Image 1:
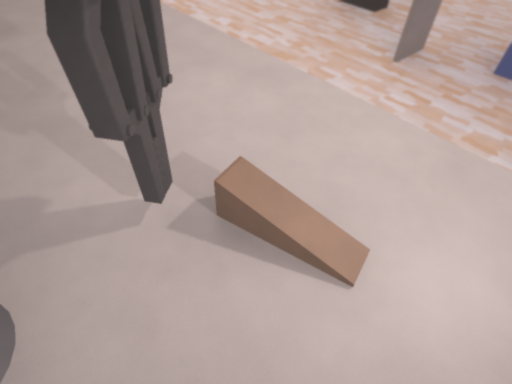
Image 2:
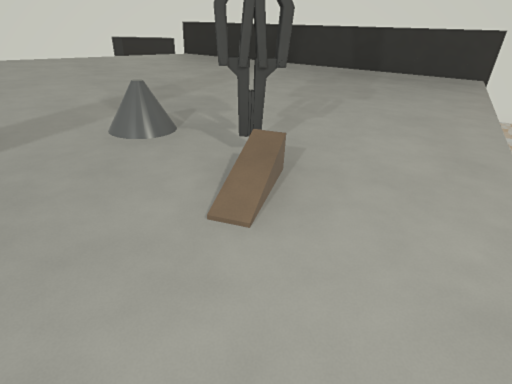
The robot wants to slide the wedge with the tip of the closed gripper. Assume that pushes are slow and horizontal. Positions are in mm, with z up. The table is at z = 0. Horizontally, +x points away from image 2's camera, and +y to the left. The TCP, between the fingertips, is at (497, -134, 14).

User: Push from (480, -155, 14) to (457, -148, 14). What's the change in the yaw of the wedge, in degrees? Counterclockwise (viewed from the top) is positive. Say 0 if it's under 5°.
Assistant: 0
